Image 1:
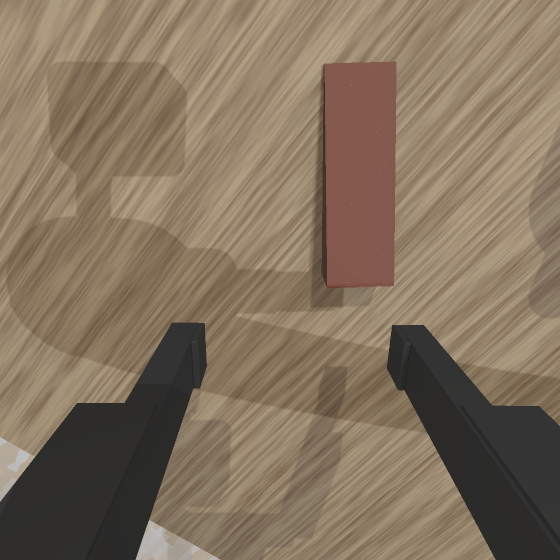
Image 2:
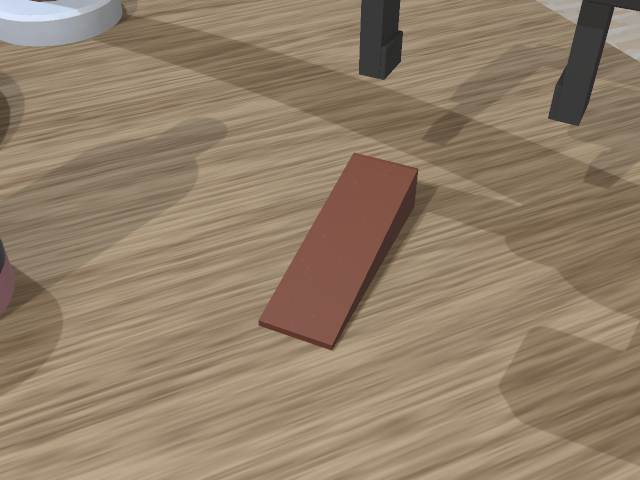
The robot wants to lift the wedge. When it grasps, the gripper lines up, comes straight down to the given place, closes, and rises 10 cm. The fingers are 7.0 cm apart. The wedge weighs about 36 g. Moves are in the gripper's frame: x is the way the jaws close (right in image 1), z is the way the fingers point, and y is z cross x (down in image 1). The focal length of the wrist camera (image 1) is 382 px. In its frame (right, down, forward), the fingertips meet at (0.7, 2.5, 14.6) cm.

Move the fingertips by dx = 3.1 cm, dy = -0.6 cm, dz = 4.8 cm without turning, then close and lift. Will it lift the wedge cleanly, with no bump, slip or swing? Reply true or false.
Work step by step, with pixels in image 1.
Open fingertips: (285, 288) and (425, 290)
Their height above the table: 1.4 cm
Way in: clear.
The fingers overlap it by 0.8 cm from their tips.
Width at the pads: 3.1 cm
Once gripped, the pads press on it head-on.
Weight: about 36 g
Center of mass: (357, 205), 3.5 cm horizontally from the middle of where it's gripped
The pads can hold that.
Answer: true

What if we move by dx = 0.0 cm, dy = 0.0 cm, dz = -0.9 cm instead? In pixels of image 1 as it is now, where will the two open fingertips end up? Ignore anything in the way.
(202, 356) and (395, 358)

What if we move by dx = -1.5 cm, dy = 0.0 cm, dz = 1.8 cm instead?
(177, 323) and (341, 325)

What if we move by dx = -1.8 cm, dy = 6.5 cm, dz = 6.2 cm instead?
(197, 392) and (316, 393)

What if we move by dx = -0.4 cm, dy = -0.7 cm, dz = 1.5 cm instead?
(202, 312) and (372, 314)

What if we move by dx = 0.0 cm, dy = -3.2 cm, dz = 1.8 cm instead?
(210, 250) and (385, 253)

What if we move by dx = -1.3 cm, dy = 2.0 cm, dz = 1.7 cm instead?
(183, 366) and (342, 367)

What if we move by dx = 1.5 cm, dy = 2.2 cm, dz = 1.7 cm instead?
(249, 370) and (406, 371)

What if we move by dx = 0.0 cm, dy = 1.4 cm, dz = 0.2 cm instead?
(208, 374) and (383, 375)
